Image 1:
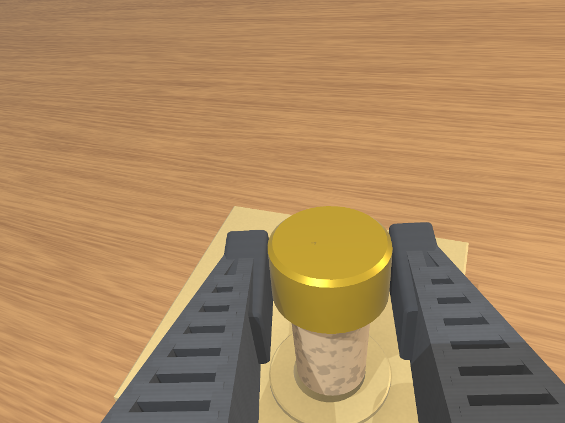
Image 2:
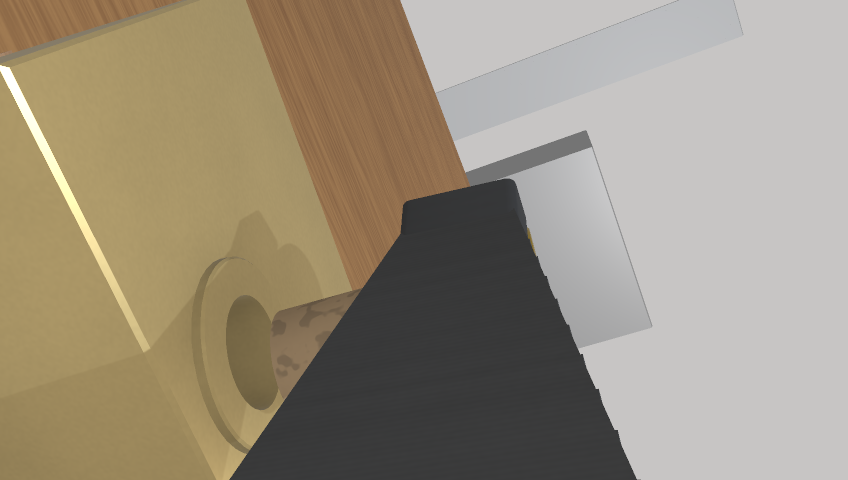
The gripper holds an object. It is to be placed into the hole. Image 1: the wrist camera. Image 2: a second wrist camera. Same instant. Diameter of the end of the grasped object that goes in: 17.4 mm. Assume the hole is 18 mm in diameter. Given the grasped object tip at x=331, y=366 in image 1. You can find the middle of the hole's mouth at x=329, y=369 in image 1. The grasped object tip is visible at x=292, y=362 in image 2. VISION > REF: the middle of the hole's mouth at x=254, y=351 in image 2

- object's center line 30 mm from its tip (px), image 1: x=329, y=274
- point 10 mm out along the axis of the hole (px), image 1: x=328, y=345

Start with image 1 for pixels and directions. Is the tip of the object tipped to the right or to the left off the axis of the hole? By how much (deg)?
left, 1°

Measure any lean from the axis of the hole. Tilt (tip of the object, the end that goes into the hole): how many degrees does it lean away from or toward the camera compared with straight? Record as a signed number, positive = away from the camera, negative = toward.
-3°

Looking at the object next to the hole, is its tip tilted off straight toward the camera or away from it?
Its tip is tilted off toward the camera.
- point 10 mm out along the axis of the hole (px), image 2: x=314, y=339
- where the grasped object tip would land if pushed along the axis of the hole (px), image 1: x=331, y=381
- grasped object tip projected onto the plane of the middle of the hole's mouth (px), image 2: x=252, y=371

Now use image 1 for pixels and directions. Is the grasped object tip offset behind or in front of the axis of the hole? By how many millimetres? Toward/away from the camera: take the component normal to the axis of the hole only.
in front, 3.5 mm

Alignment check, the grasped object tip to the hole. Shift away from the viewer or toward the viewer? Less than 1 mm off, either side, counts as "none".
away

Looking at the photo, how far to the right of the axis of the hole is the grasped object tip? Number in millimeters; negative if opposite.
0.5
